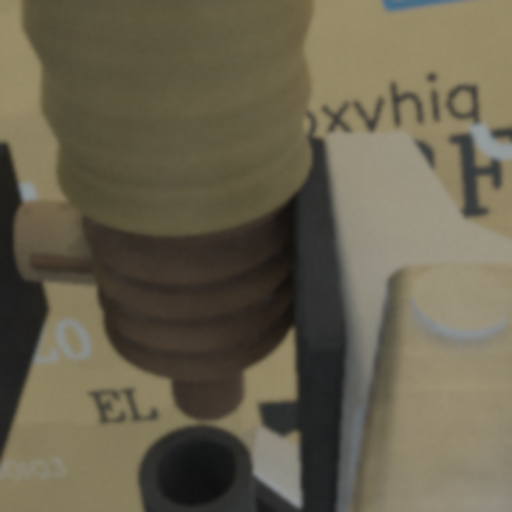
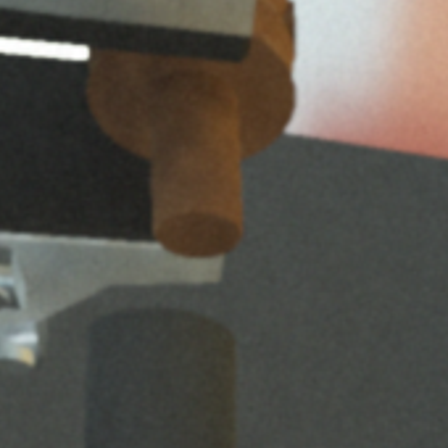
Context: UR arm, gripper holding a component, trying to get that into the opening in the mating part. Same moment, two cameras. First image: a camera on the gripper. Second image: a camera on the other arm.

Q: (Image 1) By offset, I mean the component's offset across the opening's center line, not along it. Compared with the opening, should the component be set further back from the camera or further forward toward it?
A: Further forward

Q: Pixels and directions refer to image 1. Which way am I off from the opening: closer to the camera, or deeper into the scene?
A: Deeper into the scene.

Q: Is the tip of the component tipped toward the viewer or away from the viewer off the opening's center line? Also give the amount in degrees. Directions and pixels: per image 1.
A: away, 2°

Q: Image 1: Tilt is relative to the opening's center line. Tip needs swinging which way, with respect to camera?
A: Toward the camera.

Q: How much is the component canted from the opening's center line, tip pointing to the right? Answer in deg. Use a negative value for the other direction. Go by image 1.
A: 0

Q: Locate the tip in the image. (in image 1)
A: [209, 393]

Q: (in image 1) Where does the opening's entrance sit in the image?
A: [195, 469]

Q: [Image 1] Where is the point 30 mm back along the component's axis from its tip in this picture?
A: [177, 76]

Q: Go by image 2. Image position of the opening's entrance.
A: [162, 341]

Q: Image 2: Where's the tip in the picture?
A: [198, 236]

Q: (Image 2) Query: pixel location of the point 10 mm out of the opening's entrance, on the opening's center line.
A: [164, 209]

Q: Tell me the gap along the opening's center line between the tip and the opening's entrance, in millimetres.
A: 7.2 mm

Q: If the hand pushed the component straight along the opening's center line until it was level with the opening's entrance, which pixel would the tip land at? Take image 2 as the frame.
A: [197, 334]

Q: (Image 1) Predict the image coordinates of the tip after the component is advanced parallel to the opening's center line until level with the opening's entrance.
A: [214, 447]

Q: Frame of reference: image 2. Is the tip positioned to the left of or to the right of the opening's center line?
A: right

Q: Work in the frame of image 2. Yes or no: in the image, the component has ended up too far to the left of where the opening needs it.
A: No

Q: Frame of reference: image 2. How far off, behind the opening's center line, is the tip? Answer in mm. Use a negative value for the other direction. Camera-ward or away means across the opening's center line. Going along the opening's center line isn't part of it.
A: -1.5
